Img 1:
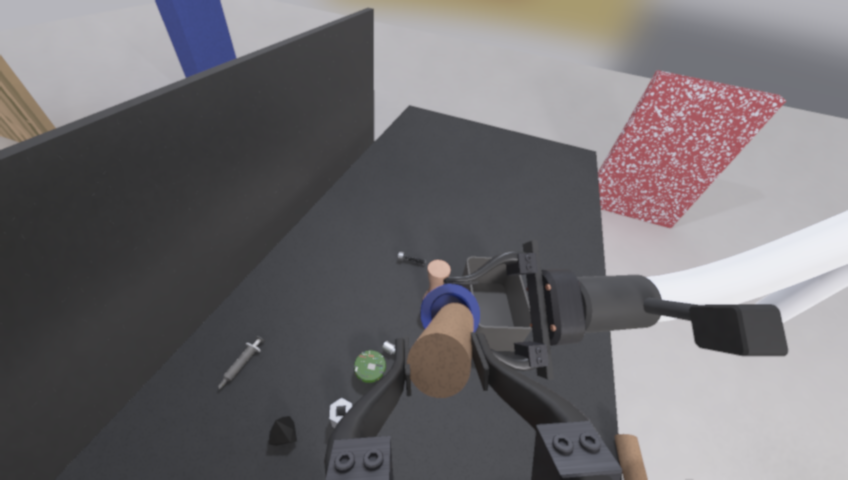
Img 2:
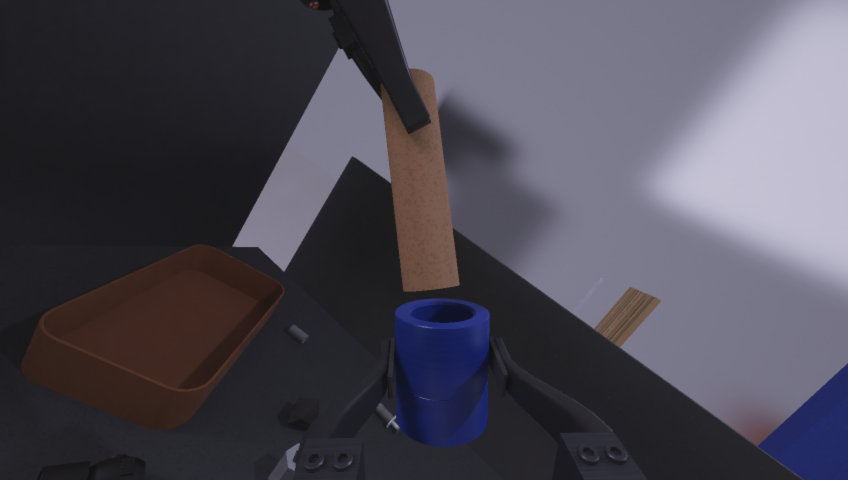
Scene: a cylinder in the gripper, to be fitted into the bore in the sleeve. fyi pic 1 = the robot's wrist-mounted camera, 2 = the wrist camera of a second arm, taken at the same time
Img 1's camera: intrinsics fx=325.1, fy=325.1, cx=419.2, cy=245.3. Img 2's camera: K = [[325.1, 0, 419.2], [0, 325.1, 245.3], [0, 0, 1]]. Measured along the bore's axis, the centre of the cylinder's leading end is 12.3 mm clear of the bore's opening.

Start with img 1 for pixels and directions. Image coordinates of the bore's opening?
(450, 314)
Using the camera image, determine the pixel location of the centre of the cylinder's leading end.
(455, 321)
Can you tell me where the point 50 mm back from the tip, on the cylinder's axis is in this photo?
(449, 337)
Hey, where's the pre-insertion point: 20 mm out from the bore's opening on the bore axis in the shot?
(453, 315)
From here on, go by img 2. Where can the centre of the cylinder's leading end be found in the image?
(431, 287)
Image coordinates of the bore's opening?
(441, 311)
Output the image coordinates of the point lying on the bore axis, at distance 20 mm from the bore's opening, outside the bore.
(442, 271)
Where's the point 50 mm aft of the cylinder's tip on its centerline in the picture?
(419, 188)
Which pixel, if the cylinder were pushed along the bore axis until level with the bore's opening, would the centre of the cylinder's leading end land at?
(431, 312)
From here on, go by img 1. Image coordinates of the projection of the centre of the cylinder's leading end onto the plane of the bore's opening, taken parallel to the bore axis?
(453, 320)
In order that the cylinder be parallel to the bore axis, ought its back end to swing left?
no
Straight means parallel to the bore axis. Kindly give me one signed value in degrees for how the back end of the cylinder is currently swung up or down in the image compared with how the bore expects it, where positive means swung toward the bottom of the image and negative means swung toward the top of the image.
+7°
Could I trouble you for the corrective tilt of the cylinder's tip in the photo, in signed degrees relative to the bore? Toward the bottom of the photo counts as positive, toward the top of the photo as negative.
+7°
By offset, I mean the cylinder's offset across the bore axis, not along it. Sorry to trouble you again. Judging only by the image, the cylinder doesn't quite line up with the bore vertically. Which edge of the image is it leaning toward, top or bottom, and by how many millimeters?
Bottom, 5 mm
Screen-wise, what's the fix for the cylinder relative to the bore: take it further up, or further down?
Take it further up on the screen.
